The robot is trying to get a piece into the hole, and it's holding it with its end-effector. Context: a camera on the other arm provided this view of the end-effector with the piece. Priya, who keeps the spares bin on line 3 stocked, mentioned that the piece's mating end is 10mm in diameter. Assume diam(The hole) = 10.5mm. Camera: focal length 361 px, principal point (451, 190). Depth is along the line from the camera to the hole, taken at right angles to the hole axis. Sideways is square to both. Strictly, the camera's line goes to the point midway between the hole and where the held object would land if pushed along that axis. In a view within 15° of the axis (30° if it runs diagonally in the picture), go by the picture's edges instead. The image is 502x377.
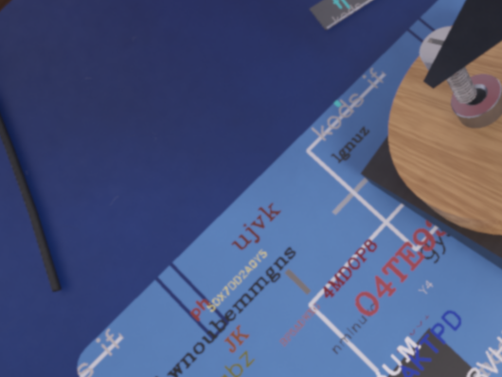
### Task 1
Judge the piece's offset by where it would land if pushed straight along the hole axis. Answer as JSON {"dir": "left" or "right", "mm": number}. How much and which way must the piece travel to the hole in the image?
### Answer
{"dir": "right", "mm": 3.6}
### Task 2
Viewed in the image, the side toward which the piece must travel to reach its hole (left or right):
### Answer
Right
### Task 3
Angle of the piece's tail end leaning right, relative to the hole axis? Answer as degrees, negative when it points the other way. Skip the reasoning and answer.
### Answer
2
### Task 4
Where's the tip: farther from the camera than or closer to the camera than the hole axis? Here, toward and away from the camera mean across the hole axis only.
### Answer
Closer
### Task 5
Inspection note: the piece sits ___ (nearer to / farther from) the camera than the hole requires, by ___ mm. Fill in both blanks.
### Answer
Nearer to, 8.3 mm
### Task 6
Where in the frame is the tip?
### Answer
(466, 95)
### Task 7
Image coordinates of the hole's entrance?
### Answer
(475, 94)
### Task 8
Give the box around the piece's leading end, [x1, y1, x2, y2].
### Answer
[457, 87, 476, 103]
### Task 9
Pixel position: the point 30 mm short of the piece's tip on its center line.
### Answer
(441, 44)
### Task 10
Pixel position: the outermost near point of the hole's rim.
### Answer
(478, 101)
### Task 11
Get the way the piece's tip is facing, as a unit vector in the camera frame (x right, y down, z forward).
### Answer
[0.37, 0.45, 0.81]
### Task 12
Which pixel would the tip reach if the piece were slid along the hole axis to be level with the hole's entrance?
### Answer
(474, 109)
